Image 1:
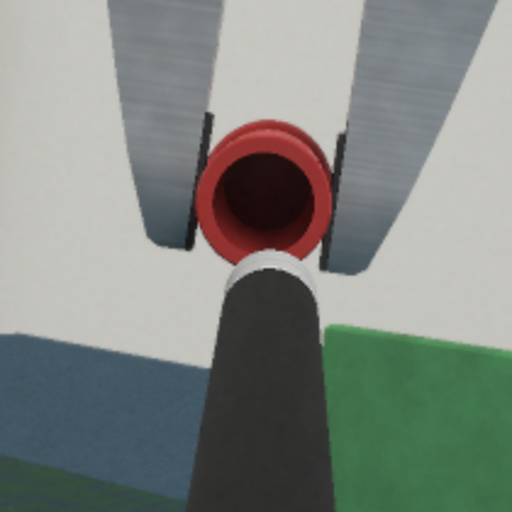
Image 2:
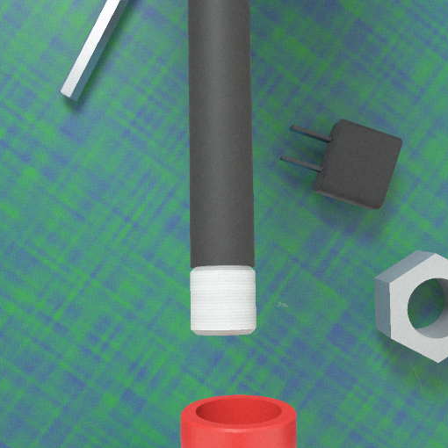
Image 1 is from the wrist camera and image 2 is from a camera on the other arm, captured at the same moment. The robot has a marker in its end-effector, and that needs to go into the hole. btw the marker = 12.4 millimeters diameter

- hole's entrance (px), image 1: (263, 203)
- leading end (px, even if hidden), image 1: (270, 294)
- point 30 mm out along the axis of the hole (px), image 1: (260, 219)
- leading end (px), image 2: (223, 333)
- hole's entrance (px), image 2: (238, 410)
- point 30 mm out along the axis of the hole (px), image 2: (238, 233)
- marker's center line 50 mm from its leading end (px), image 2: (220, 78)
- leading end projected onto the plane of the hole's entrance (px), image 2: (223, 392)
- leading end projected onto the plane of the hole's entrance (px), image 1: (271, 284)

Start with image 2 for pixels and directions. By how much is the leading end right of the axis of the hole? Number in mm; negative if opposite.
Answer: -3

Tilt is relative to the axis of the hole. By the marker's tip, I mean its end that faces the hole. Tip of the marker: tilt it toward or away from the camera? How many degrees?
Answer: Away, 6°

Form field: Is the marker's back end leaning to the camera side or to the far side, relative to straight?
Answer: The back end leans 6° to the far side.

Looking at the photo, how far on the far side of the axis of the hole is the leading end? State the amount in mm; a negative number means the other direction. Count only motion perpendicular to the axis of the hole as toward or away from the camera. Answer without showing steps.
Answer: 11

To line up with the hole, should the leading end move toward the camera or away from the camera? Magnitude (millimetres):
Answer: toward, 11 mm

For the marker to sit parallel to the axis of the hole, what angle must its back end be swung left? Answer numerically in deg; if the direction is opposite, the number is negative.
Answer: -1

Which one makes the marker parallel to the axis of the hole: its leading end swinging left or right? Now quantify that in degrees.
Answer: left, 1 degree
